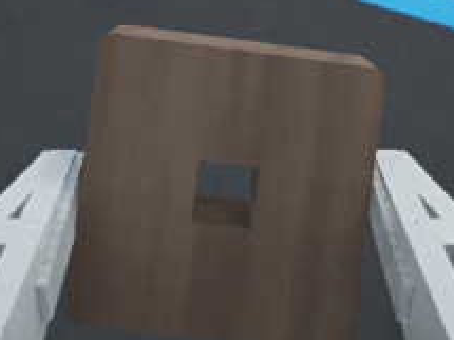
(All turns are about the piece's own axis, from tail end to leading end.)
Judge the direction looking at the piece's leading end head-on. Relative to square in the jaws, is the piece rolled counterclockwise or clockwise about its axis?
Counterclockwise
